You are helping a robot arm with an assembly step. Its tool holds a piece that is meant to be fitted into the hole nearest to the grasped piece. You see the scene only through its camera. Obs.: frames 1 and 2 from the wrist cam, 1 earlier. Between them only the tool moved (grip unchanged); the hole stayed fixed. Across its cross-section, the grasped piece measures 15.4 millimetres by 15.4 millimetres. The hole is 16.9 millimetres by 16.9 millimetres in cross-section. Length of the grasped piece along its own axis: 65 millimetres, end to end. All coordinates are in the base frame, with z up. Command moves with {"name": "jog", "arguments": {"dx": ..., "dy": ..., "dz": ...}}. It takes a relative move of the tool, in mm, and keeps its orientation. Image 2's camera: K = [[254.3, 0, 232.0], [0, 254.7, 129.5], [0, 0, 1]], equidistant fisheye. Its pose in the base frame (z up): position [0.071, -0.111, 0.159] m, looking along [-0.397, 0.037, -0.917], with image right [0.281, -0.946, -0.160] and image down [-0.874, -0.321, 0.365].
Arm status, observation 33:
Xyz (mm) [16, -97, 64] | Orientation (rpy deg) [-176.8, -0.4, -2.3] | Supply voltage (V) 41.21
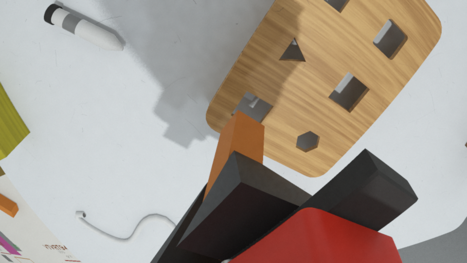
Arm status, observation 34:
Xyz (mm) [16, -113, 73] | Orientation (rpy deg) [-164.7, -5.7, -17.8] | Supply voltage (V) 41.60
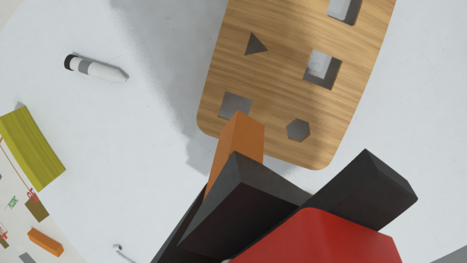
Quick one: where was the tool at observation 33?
[16, -97, 64]
